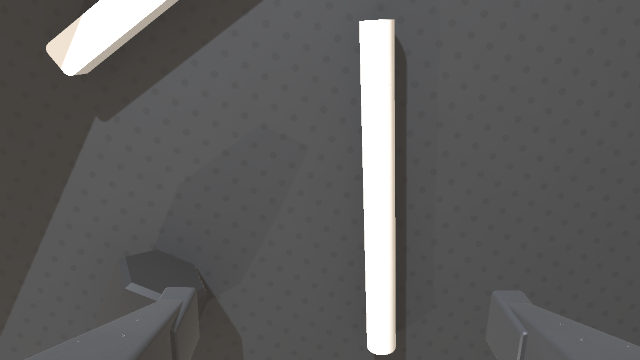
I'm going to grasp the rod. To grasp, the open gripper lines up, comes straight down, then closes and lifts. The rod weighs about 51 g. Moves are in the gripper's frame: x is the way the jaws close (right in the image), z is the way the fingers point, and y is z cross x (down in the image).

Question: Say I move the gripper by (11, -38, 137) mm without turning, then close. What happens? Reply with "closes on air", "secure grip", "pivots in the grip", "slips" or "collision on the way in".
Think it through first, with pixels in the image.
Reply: Open fingertips: (271, 123) and (431, 126)
Their height above the table: 8 mm
Way in: clear.
The fingers overlap it by 11 mm from their tips.
Width at the pads: 20 mm
Once gripped, the pads press on it head-on.
Weight: about 51 g
Center of mass: (379, 199), 45 mm horizontally from the middle of where it's gripped
The pads can hold that.
Answer: secure grip

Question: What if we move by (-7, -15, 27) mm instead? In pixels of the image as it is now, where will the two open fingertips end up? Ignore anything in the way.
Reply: (195, 234) and (448, 237)
